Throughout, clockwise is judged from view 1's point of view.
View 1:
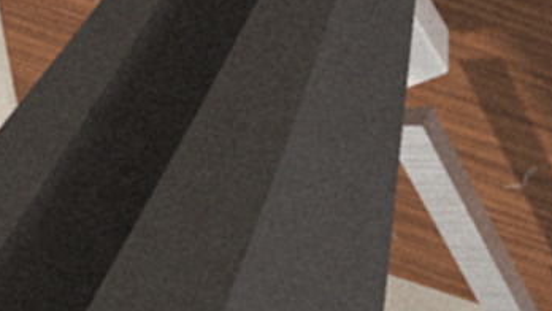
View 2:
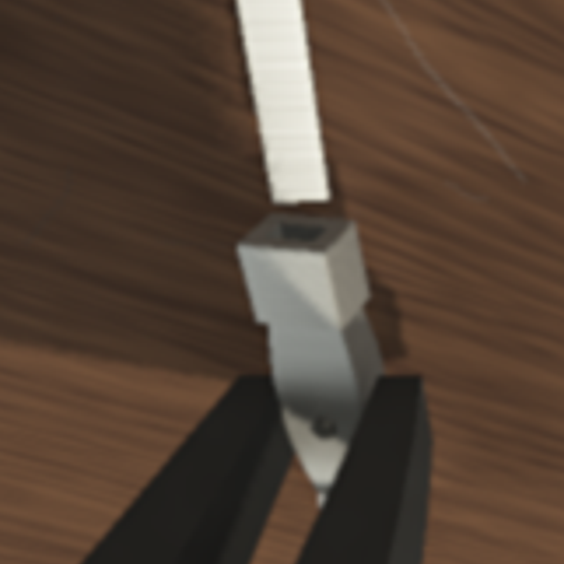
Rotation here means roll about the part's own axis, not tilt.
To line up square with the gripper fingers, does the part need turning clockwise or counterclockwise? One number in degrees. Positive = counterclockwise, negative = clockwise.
-11

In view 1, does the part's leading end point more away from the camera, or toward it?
Away

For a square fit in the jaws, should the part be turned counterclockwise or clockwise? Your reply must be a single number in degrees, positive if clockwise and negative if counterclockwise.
11
